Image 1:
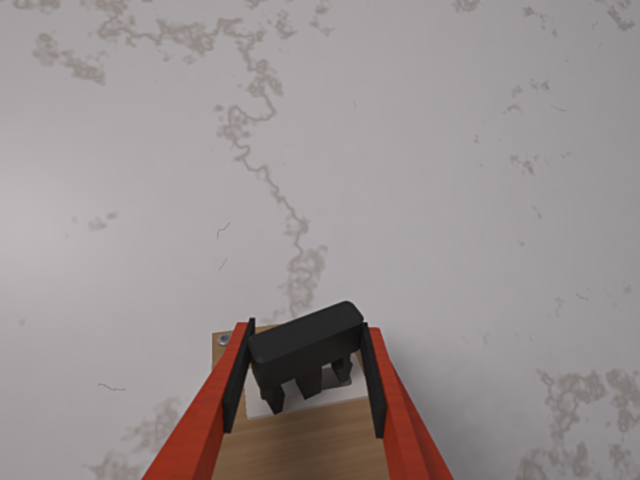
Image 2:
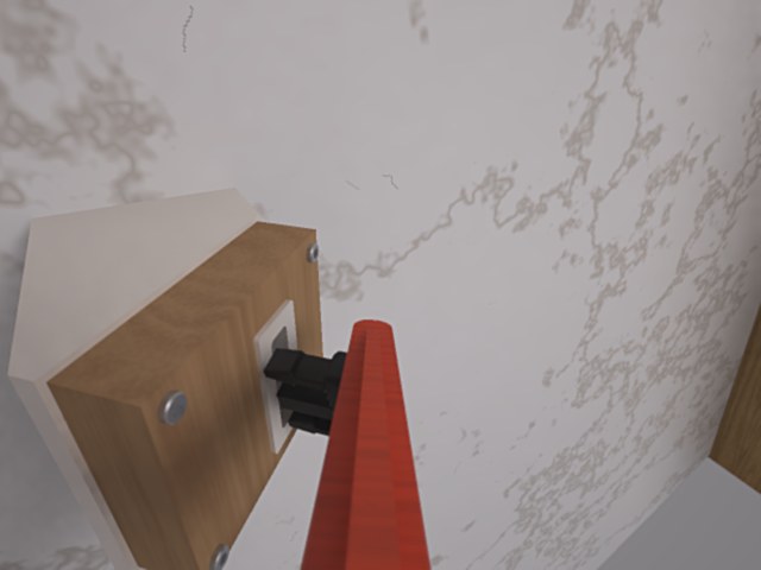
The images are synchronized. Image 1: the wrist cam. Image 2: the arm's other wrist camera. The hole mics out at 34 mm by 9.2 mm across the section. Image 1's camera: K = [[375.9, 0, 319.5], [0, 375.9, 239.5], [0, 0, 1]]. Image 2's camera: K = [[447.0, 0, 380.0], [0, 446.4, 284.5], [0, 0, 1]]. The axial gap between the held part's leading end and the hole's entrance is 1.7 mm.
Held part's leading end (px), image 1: [308, 388]
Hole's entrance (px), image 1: [305, 382]
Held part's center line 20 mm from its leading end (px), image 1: [307, 353]
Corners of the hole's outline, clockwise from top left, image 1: [258, 379], [346, 364], [353, 384], [260, 401]
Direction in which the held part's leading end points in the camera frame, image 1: [-0.01, 0.80, 0.59]
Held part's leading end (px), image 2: [283, 389]
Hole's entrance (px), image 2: [284, 379]
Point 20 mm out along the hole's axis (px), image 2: [348, 393]
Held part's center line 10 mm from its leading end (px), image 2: [315, 396]
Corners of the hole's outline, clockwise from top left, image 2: [286, 323], [295, 408], [282, 430], [270, 343]
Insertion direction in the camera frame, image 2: [-0.96, -0.16, 0.22]
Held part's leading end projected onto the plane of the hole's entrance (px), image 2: [278, 388]
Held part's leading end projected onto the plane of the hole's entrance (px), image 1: [308, 390]

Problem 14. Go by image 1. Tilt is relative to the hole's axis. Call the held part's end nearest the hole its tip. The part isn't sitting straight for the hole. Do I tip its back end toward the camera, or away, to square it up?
Away

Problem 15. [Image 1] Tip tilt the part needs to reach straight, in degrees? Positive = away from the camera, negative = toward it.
-2.8°

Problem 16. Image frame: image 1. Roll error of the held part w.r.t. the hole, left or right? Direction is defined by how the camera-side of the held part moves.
Right

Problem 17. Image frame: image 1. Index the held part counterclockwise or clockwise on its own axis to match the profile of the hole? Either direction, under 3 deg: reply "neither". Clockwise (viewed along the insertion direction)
Clockwise

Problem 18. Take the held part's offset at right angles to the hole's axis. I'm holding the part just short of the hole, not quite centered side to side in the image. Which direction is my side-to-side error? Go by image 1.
Rightward.

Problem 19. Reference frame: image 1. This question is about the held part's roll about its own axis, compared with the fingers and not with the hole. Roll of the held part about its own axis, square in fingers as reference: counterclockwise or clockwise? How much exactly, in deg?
27.9 deg counterclockwise

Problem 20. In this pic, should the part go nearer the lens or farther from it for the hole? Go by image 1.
Farther

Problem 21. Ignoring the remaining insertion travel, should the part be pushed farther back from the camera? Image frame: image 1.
Yes.

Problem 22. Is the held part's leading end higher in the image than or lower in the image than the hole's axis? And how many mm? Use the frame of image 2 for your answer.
2.8 mm lower
